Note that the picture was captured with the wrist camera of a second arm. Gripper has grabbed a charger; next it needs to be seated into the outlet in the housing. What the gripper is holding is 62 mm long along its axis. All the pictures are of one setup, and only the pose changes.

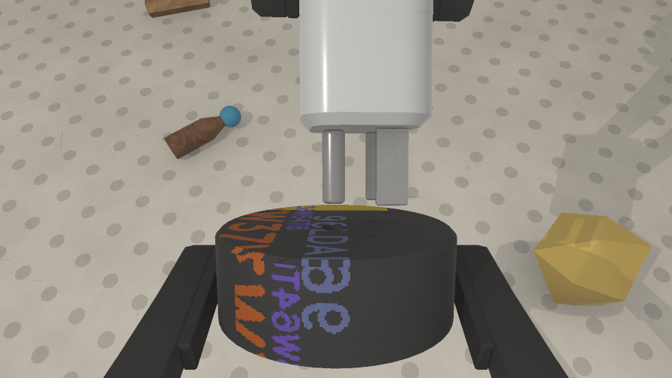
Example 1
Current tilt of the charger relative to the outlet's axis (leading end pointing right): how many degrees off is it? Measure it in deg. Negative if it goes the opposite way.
1
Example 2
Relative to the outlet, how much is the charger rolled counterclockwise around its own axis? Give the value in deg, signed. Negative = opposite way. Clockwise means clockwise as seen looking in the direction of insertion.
5
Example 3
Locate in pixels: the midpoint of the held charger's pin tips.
x=361, y=202

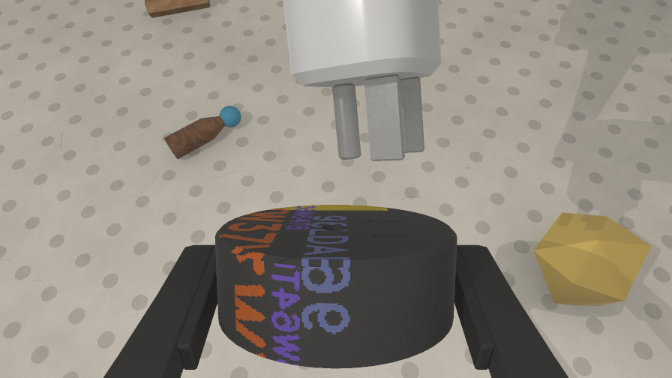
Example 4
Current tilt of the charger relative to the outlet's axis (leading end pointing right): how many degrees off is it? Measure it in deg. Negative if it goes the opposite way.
6
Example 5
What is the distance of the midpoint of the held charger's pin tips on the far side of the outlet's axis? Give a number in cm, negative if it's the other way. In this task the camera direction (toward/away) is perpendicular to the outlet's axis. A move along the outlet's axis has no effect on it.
-0.1
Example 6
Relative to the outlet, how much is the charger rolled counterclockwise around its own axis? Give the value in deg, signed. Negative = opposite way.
-28
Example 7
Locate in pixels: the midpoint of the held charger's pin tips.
x=375, y=157

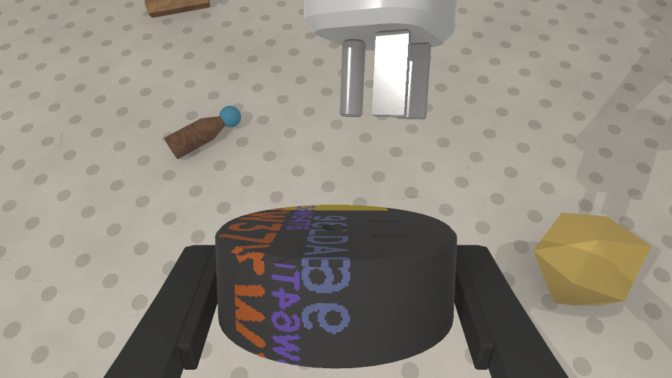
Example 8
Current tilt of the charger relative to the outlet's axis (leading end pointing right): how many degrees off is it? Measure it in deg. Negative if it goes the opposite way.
-2
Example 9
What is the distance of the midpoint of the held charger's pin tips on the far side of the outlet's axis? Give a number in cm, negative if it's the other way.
-0.1
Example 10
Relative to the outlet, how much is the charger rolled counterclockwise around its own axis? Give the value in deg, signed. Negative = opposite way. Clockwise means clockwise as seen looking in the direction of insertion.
-28
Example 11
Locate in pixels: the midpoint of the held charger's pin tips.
x=376, y=117

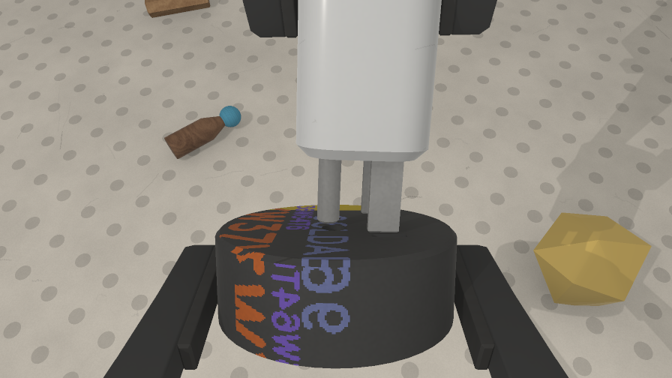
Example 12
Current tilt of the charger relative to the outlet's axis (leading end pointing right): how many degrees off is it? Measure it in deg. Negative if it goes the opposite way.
-2
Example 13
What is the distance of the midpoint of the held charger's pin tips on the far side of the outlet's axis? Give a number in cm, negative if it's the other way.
0.2
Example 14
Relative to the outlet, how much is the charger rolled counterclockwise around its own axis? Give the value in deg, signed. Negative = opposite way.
3
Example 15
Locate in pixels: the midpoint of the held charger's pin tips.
x=354, y=221
